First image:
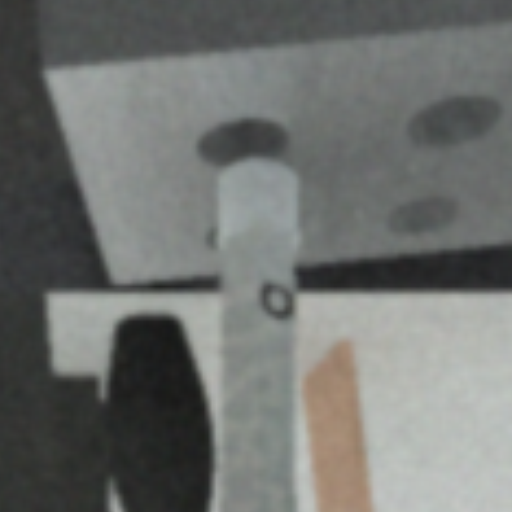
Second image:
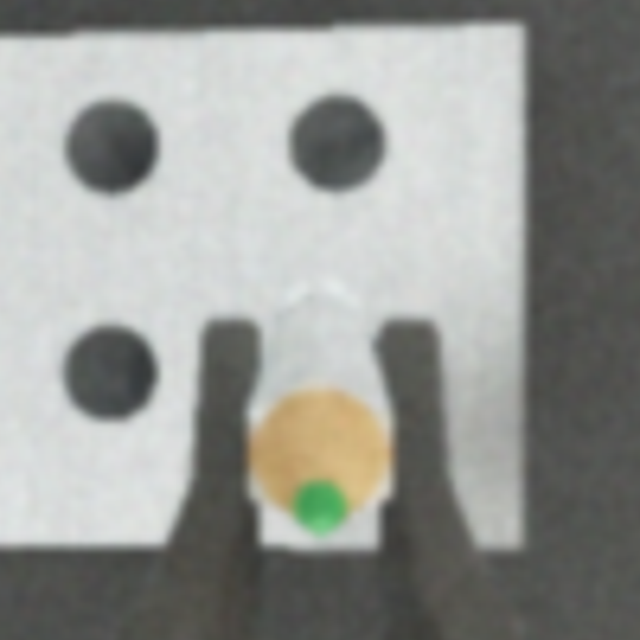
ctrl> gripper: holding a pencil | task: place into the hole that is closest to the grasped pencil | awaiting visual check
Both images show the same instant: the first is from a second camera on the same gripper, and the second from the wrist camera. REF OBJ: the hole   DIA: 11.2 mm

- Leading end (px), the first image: [258, 177]
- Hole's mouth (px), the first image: [242, 144]
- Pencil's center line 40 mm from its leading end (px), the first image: [258, 481]
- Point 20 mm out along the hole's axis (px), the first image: [261, 305]
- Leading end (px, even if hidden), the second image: [319, 322]
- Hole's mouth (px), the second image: [336, 372]
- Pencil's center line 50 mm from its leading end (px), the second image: [319, 385]
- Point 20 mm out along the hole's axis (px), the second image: [316, 367]
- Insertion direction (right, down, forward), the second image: [0.11, 0.06, 0.99]
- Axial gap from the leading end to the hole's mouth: 1.6 mm
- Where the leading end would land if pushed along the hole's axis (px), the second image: [321, 323]
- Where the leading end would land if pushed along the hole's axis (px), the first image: [256, 164]
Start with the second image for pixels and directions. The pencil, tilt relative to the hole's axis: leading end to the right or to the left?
Left
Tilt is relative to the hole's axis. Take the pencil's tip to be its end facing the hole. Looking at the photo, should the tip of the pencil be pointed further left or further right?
It should be pointed further right.
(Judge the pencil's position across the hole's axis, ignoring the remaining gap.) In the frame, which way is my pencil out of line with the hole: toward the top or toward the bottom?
top
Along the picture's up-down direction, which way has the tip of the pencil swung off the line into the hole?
Upward
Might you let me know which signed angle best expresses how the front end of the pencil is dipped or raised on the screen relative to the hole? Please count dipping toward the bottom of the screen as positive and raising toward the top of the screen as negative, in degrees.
-8.8°
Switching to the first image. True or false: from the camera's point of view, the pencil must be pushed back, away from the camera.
False
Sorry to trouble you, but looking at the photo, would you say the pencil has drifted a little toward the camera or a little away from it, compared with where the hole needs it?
away
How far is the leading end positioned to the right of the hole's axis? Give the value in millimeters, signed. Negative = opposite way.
1.4
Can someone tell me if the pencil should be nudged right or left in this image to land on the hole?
It should be nudged left.
